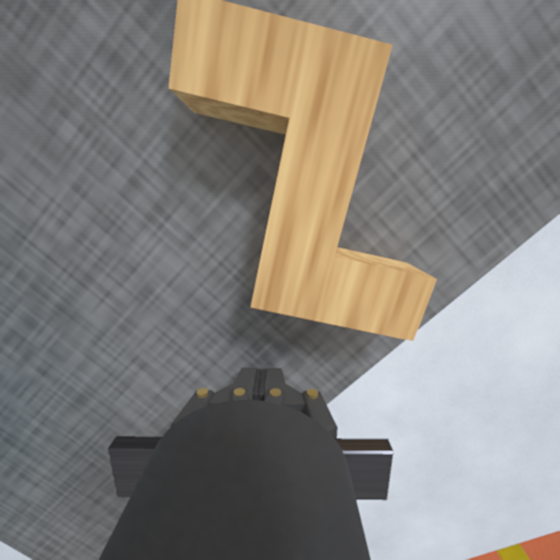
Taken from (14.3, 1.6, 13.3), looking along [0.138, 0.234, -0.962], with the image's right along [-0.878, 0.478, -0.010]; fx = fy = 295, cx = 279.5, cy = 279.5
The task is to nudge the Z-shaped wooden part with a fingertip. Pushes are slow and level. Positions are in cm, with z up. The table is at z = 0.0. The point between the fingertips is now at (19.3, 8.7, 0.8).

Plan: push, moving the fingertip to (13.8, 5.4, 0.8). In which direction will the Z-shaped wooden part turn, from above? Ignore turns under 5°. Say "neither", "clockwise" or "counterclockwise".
counterclockwise
